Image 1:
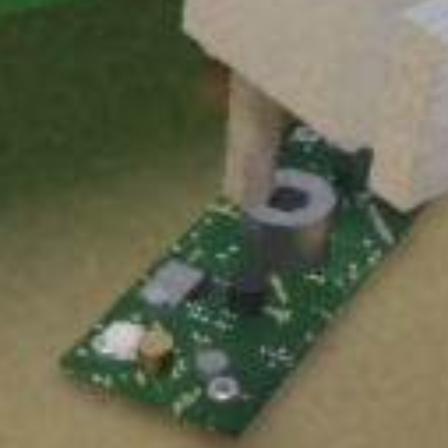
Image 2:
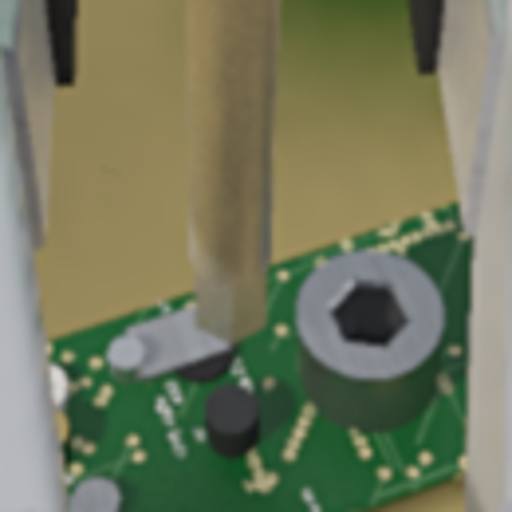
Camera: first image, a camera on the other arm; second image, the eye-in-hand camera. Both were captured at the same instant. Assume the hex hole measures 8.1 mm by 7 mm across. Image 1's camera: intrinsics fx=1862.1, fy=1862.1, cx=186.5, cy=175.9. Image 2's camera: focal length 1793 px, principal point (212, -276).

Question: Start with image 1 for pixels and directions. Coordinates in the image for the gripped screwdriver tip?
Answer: (248, 194)

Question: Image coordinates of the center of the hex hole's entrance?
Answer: (287, 196)

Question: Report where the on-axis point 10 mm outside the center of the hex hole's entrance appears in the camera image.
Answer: (289, 145)

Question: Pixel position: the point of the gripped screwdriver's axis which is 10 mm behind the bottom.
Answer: (253, 139)

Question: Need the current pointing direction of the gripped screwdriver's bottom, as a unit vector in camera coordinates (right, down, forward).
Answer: [-0.05, 0.83, 0.55]

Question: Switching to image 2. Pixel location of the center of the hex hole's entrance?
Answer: (369, 312)

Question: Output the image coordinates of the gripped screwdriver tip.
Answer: (229, 312)

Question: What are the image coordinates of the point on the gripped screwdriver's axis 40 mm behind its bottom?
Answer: (233, 45)

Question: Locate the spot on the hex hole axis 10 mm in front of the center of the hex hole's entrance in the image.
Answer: (370, 255)

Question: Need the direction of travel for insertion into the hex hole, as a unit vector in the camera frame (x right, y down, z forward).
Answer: [0.04, 0.78, 0.62]

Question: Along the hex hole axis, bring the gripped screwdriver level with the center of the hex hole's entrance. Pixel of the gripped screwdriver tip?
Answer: (233, 371)

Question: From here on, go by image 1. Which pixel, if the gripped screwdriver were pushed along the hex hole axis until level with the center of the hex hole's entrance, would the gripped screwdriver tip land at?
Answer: (246, 250)

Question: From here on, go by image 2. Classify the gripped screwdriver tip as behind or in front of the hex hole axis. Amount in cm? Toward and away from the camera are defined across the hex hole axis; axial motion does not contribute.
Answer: in front, 0.68 cm

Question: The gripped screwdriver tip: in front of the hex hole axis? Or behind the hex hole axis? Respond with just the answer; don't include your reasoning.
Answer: in front

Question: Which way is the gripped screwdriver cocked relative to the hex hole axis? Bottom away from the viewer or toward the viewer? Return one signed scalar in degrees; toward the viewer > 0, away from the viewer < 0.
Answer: 0

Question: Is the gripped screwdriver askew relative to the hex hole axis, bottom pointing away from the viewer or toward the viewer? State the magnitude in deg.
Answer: 0°

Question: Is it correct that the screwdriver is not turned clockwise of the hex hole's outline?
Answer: No

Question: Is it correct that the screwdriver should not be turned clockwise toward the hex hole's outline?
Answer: Yes

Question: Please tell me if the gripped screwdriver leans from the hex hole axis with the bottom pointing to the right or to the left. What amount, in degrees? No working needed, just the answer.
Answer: left, 3°
